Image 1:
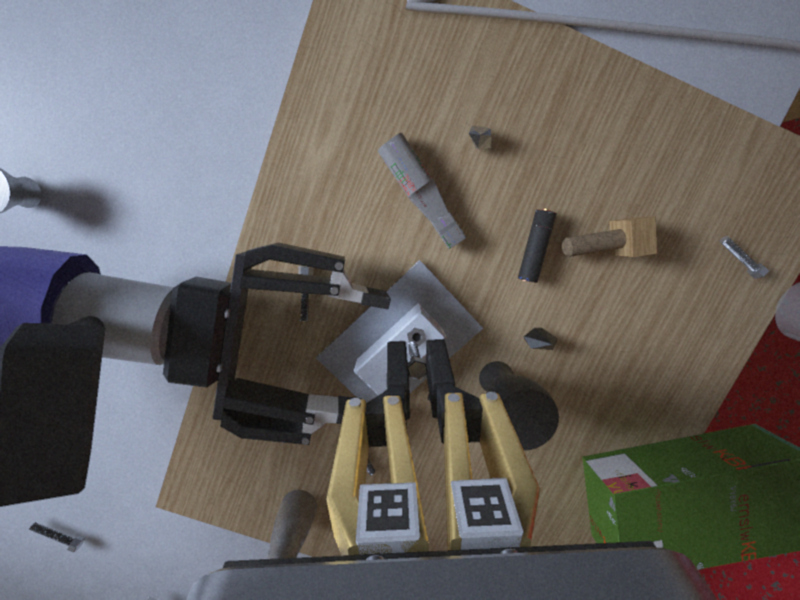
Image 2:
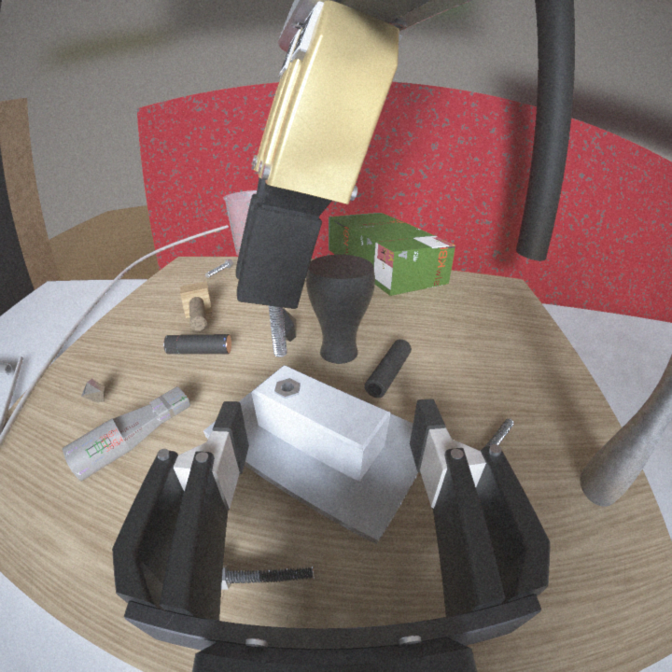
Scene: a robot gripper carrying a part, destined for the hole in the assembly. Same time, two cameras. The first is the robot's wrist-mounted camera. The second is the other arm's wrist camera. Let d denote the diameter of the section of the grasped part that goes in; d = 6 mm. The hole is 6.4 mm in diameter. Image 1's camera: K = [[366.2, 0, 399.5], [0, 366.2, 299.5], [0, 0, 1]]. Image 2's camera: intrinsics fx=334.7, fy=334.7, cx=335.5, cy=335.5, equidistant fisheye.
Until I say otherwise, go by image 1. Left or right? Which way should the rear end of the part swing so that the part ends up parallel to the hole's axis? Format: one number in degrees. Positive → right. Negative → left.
-1
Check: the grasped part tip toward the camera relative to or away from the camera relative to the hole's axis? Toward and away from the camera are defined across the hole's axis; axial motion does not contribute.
toward
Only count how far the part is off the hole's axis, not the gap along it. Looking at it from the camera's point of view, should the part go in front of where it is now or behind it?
behind
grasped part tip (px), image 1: [412, 345]
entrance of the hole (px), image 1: [416, 337]
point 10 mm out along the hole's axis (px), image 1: [417, 341]
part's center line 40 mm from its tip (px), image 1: [417, 370]
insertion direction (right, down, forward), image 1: [-0.02, -0.19, 0.98]
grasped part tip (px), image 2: [280, 353]
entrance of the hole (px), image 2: [287, 387]
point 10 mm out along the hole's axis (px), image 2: [285, 371]
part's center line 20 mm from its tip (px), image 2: [276, 312]
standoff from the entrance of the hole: 23 mm
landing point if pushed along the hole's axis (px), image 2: [284, 392]
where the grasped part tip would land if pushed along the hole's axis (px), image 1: [411, 334]
